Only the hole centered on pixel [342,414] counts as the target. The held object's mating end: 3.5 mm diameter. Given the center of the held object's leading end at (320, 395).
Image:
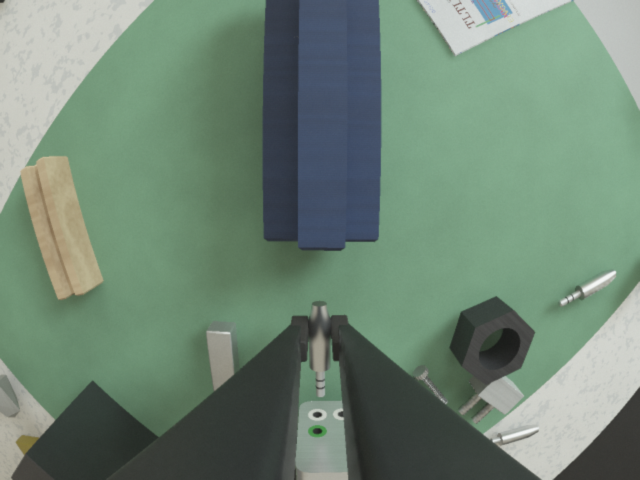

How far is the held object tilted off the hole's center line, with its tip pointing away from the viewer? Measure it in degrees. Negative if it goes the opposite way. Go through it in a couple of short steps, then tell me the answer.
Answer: If it were straight, the held object would be seen about 52° from end-on
It's seen about 52° from end-on
Its back end leans 52 - 52 = 0°
=> 0
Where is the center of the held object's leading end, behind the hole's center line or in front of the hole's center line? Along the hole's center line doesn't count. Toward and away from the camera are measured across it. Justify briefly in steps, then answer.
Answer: Tip at (320, 395), hole at (342, 414)
Gap along the axis ≈ 13.9 mm
Pushed straight in, it lands at (320, 421)
Its miss has a component of 7.0 px toward the viewer
Scale that way ≈ 1.53 px/mm
Offset = 7.0 / 1.53 = 4.6 mm
=> in front
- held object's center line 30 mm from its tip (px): (319, 328)
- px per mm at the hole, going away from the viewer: 1.5
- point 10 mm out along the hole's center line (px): (342, 396)
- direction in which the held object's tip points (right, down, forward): [0.02, 0.98, 0.20]
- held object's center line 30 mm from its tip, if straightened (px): (319, 328)
